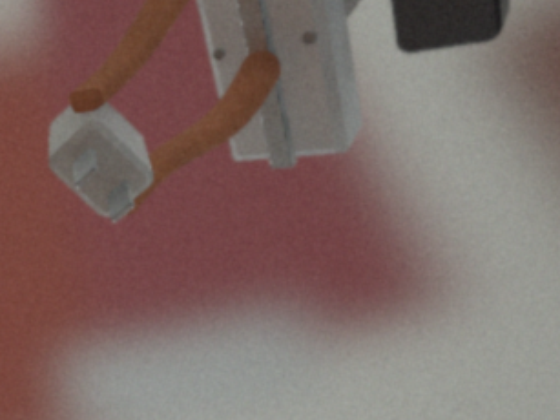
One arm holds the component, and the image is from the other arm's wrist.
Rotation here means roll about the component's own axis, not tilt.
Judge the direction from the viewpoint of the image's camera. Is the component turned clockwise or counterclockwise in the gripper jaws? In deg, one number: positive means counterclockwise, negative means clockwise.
27
